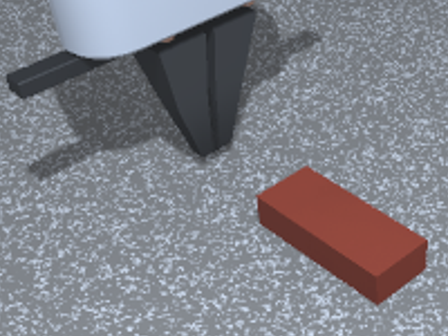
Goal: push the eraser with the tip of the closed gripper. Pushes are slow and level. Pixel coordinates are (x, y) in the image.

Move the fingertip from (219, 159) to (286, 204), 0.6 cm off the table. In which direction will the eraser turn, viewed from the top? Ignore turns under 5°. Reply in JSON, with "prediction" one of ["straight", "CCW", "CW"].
{"prediction": "straight"}
